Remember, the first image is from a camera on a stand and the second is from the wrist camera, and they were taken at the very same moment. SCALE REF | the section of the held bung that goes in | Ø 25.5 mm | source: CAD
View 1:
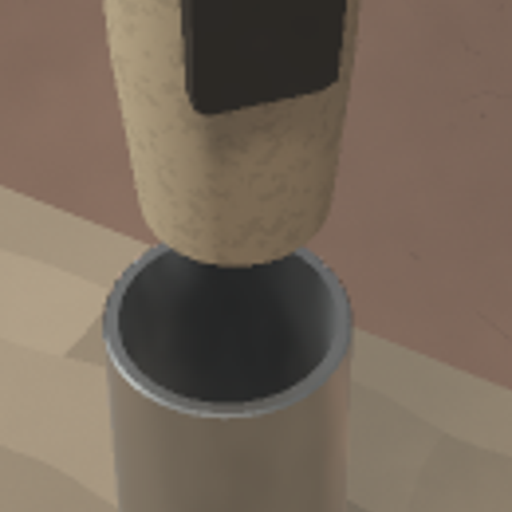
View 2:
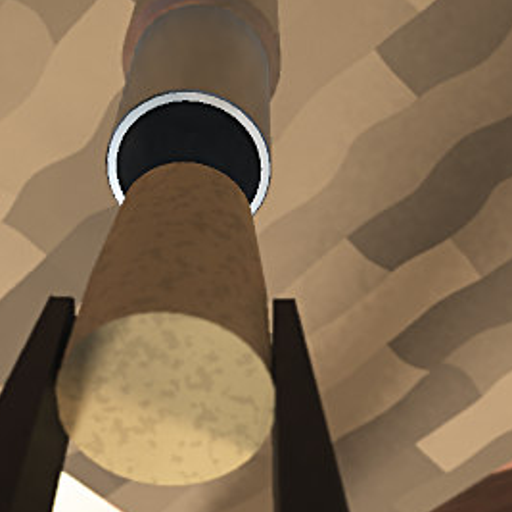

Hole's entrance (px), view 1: (227, 317)
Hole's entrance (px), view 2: (188, 170)
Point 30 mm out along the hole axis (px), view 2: (178, 256)
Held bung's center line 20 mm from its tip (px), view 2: (178, 292)
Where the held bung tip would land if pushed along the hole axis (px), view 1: (238, 320)
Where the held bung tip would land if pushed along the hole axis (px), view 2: (193, 165)
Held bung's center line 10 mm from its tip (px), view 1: (234, 129)
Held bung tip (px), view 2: (186, 224)
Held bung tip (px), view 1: (236, 193)
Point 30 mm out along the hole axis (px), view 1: (223, 137)
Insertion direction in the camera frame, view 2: [0.02, -0.60, 0.80]

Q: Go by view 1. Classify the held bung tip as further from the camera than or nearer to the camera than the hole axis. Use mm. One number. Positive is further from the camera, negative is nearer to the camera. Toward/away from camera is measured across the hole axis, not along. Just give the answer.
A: 0

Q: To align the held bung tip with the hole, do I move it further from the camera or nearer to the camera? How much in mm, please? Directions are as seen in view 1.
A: 0 mm
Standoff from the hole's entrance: 22 mm
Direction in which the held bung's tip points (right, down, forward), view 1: [-0.03, 0.60, 0.80]

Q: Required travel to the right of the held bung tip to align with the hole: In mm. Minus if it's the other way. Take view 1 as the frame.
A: -1

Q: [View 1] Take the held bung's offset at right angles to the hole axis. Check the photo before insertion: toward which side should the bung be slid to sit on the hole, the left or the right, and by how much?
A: The left, 1 mm
